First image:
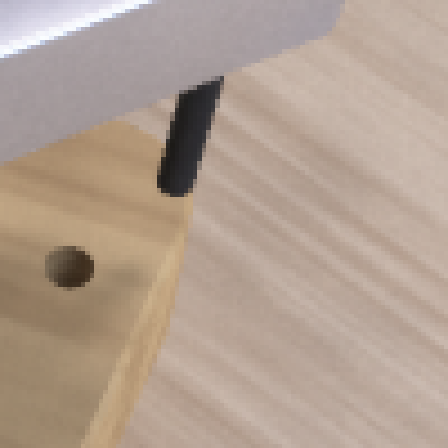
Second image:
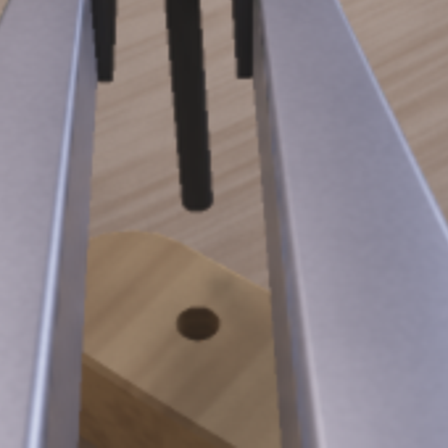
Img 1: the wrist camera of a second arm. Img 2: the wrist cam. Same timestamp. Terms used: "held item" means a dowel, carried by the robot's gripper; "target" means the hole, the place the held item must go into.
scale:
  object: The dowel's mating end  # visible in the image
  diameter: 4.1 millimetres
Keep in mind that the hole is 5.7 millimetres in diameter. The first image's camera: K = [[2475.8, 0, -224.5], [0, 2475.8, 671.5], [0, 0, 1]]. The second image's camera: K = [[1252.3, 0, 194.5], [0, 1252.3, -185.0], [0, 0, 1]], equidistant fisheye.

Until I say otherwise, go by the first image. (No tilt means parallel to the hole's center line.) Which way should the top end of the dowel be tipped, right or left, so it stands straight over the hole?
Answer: It should be tipped left.
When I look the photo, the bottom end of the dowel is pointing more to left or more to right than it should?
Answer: left
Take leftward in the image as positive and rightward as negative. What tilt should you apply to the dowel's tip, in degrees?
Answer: -3°
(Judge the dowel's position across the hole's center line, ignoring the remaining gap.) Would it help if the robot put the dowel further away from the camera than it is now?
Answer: No
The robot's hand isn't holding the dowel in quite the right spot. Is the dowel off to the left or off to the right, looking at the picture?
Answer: It's off to the right.
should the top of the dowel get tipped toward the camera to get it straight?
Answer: yes
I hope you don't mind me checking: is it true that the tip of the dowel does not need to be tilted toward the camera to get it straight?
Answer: Yes
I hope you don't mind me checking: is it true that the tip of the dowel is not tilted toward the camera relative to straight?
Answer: No
